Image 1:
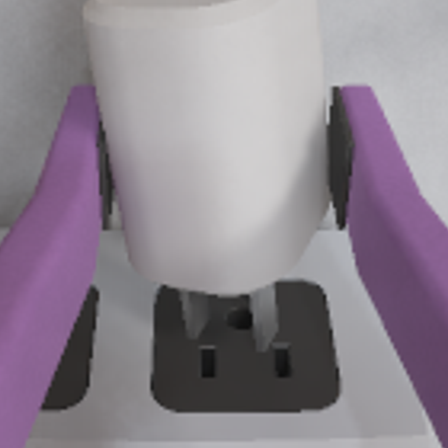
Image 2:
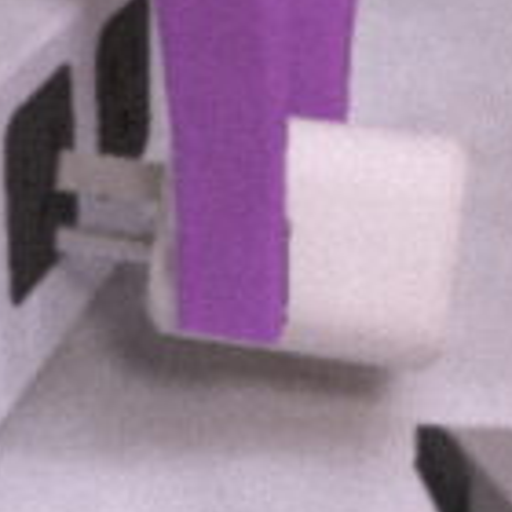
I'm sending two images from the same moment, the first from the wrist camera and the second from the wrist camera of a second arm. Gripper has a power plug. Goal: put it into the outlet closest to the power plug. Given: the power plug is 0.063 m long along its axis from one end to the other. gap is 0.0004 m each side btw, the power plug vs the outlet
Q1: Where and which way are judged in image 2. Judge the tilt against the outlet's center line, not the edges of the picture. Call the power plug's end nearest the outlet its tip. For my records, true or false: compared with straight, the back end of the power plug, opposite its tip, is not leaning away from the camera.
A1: False

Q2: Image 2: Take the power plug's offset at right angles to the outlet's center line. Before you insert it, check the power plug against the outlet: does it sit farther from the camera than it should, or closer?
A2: Farther

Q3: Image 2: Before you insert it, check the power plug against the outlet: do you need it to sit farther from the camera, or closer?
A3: Closer

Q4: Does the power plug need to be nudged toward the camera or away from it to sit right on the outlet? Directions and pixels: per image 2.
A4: Toward it

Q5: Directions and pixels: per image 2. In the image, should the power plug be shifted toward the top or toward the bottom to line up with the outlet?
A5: Toward the top

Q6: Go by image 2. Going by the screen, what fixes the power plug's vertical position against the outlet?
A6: Bring it higher

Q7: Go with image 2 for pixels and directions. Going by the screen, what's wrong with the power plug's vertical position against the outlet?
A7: It's low
